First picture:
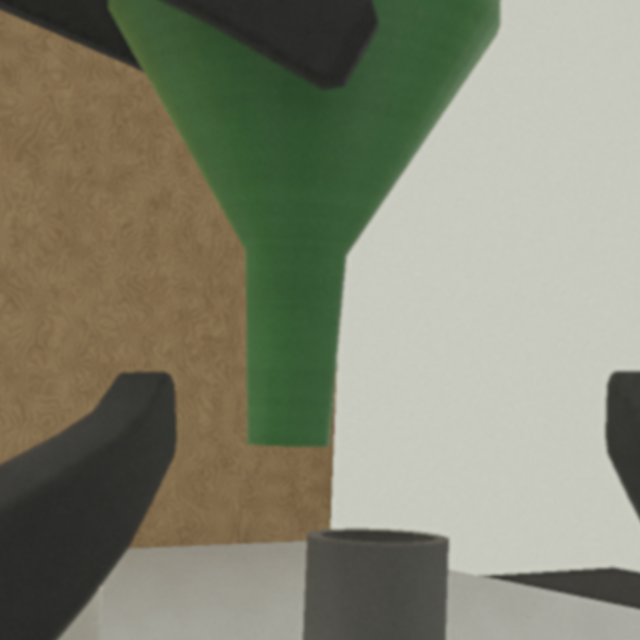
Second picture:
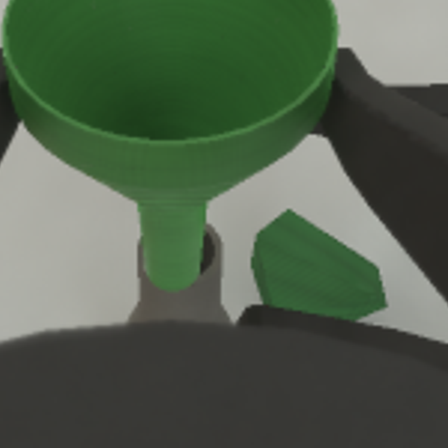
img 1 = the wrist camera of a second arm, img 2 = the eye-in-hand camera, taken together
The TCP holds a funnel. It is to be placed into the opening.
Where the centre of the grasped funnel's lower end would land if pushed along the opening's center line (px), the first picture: x=284, y=531
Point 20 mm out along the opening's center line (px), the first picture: x=383, y=389
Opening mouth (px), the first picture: x=378, y=536
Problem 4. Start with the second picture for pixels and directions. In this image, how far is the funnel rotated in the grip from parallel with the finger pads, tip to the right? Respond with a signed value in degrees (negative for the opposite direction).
0
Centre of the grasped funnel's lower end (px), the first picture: x=288, y=445
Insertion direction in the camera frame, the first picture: [-0.04, 1.00, -0.06]
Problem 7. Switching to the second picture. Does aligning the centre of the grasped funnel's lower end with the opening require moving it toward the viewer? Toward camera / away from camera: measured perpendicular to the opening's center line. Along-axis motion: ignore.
No
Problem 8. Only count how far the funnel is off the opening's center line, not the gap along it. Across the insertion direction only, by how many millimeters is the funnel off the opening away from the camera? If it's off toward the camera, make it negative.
-13 mm
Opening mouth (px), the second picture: x=180, y=249
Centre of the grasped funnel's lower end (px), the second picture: x=172, y=267
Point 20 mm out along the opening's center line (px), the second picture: x=180, y=193
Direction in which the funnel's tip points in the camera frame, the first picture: [-0.04, 1.00, -0.07]
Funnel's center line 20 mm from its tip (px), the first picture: x=294, y=300
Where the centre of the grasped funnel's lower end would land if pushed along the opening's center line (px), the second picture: x=172, y=299
